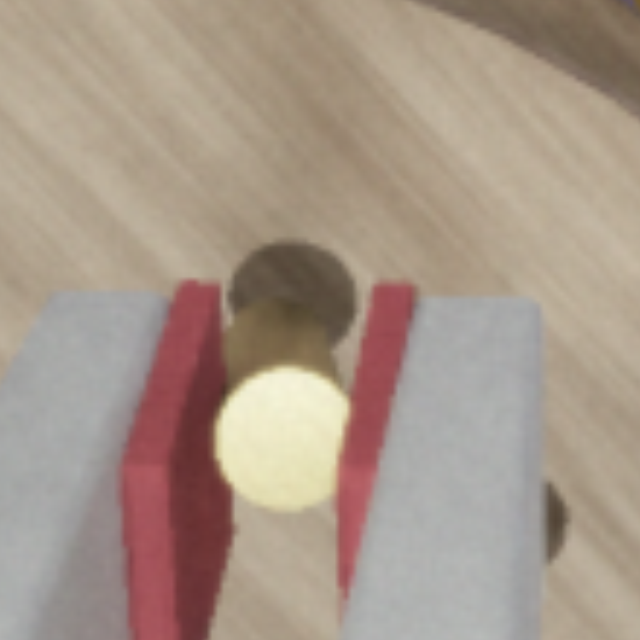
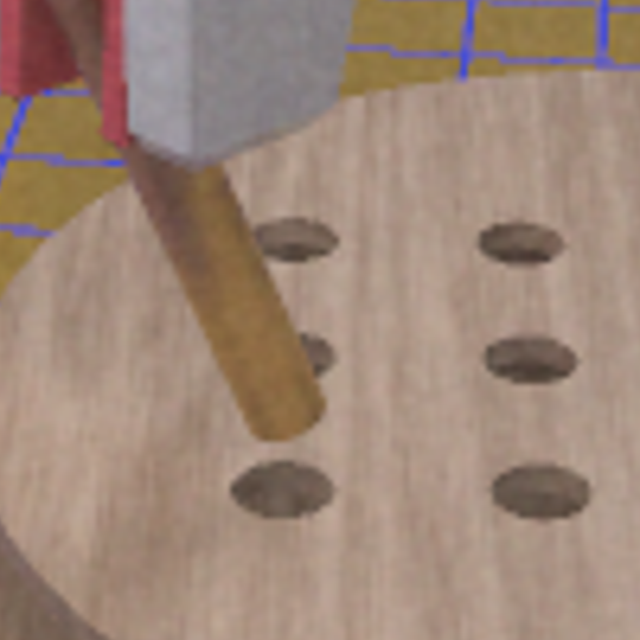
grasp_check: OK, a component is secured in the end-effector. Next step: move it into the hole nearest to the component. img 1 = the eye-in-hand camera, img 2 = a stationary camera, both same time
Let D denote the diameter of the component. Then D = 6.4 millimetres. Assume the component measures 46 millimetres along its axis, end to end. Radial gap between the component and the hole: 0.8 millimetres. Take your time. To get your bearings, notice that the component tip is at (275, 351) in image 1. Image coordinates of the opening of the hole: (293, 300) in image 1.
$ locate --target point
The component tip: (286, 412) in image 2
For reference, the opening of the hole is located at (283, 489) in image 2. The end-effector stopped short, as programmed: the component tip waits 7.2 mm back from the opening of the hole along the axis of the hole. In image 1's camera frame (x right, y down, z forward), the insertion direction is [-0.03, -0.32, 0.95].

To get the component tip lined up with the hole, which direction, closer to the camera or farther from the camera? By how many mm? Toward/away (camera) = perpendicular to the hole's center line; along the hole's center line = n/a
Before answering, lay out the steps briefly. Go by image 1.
Image 1: tip at (275, 351), hole at (293, 300)
Image 2: tip at (286, 412), hole at (283, 489)
Let g be the gap along the axis, d the offset away from image 1's camera, and s the offset to the right in image 1
s ≈ -0.3 mm
In image 1 it looks 3.2 mm out along the axis: 0.41 g + 0.91 d = 3.2
In image 2 it looks 5.9 mm out along the axis: 0.84 g + 0.31 d + 0.45 s = 5.9
Solving: g = 7.1 mm, d = 0.3 mm
=> closer, 0.3 mm
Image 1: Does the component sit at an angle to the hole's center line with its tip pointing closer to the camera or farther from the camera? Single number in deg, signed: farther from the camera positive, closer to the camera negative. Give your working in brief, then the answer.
Tip at (275, 351)
30 mm back along its center line: (282, 403)
If it were straight, that would be at (216, 598)
The difference has a component of 186.3 px closer to the camera
At about 17.66 px/mm, that's 186.3 / 17.66 = 10.5 mm
Its tail end leans asin(10.5 / 30) = 20° that way, so its tip points farther from the camera
=> 20
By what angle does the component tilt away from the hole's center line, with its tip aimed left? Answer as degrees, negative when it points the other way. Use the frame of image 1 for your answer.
2
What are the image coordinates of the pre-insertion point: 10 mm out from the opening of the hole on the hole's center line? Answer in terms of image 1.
(277, 369)
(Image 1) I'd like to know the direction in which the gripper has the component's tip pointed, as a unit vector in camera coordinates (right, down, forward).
[-0.14, 0.02, 0.99]
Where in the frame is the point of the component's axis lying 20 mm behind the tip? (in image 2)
(197, 216)
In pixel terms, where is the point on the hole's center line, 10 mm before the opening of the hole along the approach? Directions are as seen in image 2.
(281, 379)
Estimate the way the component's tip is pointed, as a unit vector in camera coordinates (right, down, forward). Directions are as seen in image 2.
[0.22, 0.66, 0.72]
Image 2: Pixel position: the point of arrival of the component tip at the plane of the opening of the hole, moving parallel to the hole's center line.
(287, 490)
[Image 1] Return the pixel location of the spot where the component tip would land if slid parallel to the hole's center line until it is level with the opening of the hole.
(287, 302)
